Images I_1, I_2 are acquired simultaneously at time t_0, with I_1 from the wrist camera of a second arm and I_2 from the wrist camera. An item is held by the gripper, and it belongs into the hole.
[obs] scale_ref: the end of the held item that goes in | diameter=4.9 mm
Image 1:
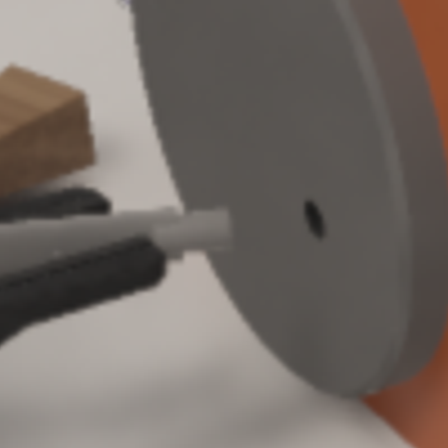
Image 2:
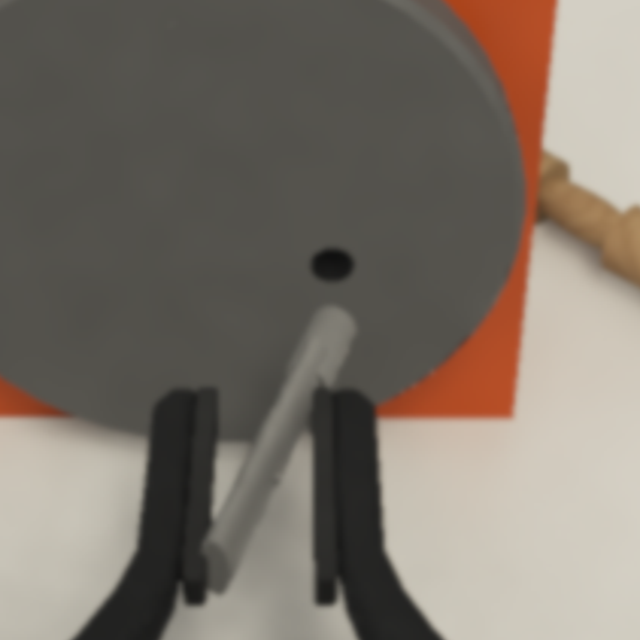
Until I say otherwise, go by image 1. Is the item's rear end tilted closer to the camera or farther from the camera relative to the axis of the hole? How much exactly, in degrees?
19° farther
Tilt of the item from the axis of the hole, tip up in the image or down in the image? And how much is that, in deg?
11° down
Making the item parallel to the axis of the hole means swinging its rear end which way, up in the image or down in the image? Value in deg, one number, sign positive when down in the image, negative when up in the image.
11
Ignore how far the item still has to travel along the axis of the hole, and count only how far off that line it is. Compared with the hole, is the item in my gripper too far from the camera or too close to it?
It's too close to the camera.
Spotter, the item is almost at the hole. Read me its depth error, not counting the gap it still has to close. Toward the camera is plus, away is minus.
+1 mm
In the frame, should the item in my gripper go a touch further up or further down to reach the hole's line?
down
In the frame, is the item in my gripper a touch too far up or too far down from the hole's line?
up
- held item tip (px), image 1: (230, 228)
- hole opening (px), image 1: (314, 219)
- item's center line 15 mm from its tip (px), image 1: (104, 241)
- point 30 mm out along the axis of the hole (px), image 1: (90, 288)
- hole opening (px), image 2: (332, 265)
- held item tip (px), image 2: (335, 323)
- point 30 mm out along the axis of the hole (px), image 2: (339, 483)
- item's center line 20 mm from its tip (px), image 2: (264, 468)
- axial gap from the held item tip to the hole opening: 11 mm
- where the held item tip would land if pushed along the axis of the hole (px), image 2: (332, 250)
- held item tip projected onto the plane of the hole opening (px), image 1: (313, 203)
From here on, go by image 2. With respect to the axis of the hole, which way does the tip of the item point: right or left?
right
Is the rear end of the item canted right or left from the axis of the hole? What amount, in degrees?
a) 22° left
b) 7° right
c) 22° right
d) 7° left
a
